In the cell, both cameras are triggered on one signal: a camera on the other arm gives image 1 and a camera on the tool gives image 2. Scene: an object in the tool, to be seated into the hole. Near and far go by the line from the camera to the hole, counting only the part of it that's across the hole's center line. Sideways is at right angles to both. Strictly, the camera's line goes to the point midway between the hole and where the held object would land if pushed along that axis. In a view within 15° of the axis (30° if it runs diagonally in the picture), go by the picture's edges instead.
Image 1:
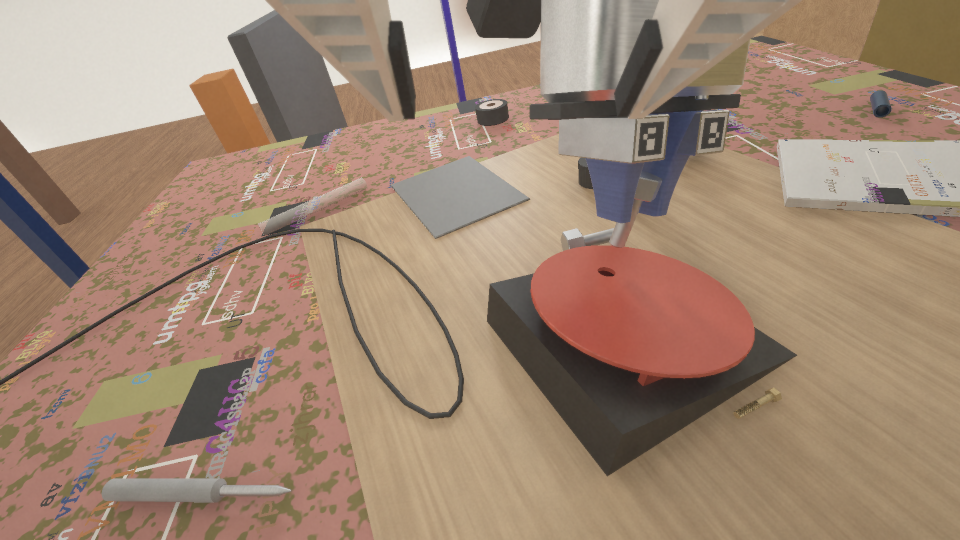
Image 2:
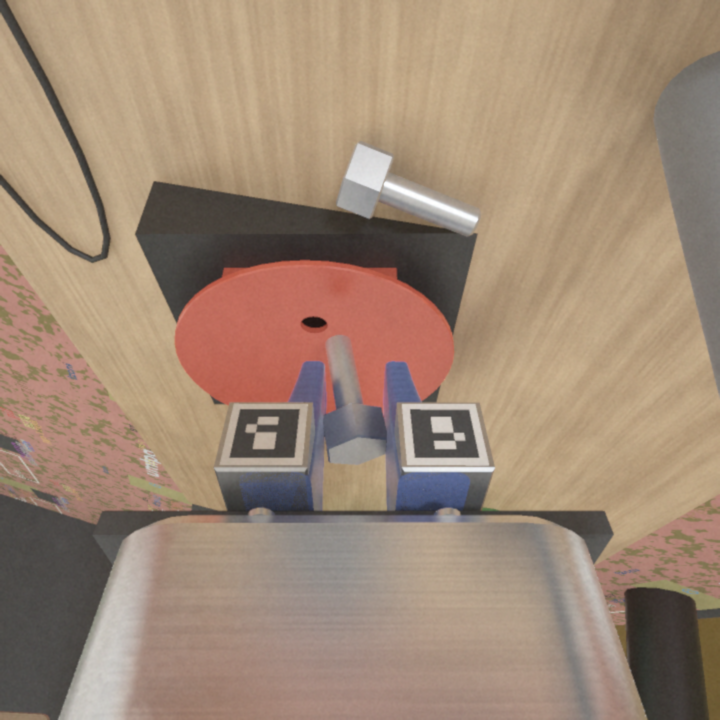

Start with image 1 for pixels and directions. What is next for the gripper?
Swing the object's back end 7° to the left and 7° nearer to the camera, pivoting on its tip. Move the object 1.3 mm to the left and 9.4 mm nearer to the camera. Then slide it straight in.
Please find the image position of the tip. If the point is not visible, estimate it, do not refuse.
[616, 245]
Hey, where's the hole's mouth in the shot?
[606, 271]
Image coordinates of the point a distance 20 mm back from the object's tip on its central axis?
[631, 207]
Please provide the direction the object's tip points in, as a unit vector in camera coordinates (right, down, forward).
[-0.20, 0.86, 0.48]
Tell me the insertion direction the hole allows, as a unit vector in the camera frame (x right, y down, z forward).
[-0.05, 0.84, 0.55]
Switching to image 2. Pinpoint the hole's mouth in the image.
[314, 324]
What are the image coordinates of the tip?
[337, 340]
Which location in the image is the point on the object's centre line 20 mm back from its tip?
[348, 399]
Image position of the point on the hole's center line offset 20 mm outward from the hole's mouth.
[310, 378]
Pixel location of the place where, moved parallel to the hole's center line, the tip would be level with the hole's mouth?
[338, 313]
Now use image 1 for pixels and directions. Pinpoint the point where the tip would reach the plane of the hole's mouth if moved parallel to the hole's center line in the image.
[611, 263]
